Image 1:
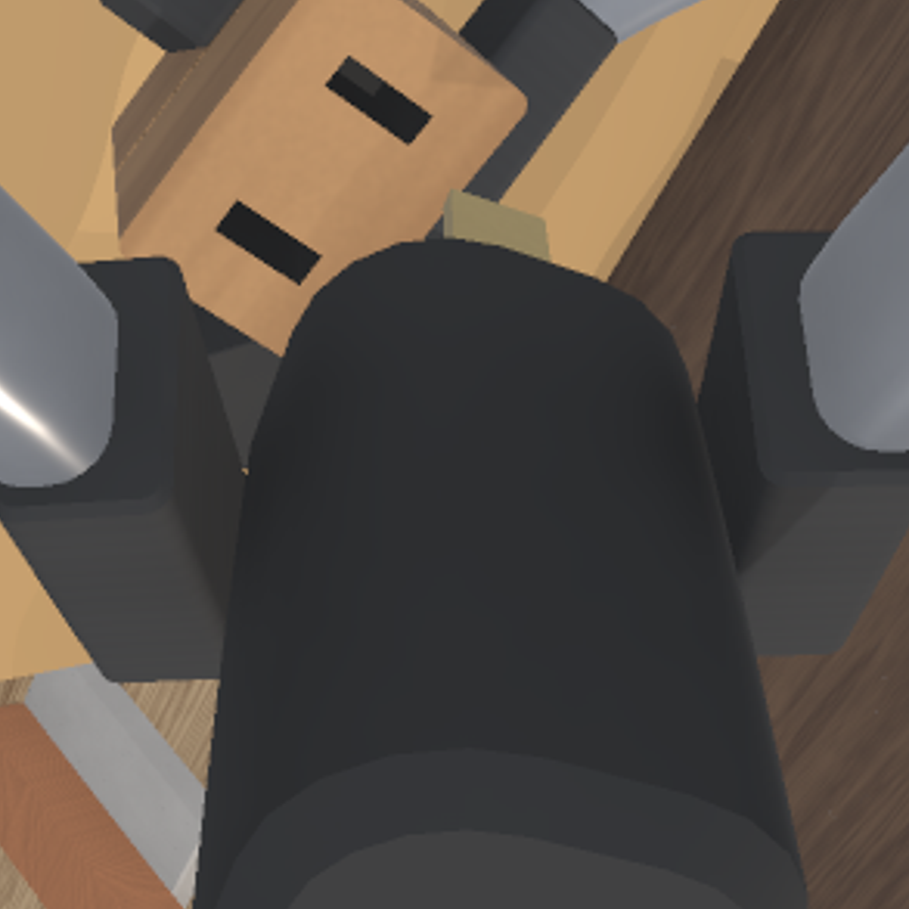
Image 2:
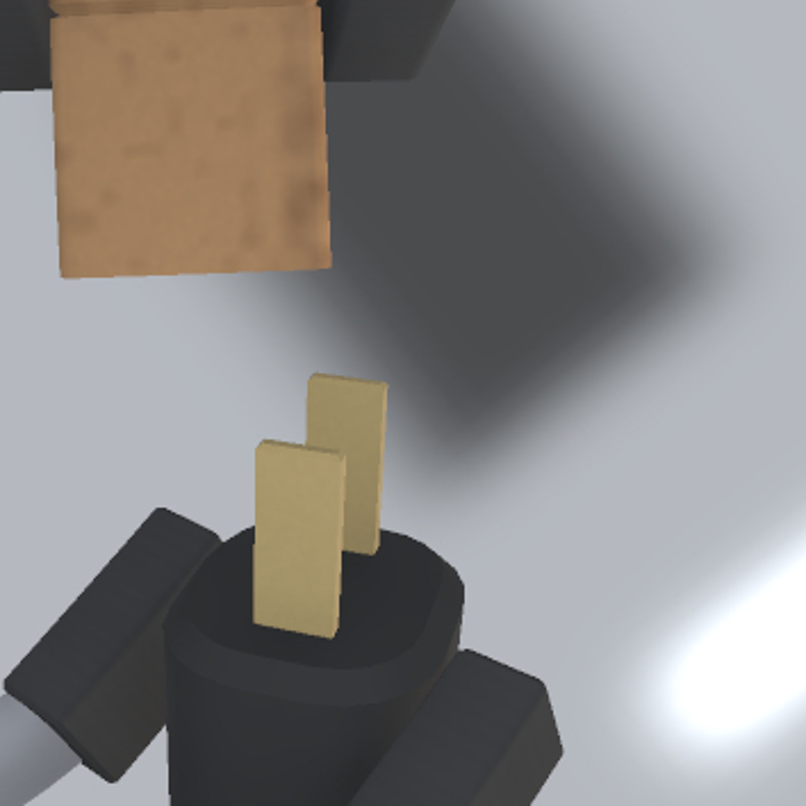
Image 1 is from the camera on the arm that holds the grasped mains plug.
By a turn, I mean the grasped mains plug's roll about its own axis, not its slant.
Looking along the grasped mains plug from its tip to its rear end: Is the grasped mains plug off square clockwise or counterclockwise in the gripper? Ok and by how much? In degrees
counterclockwise, 23°
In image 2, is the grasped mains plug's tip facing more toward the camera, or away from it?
toward
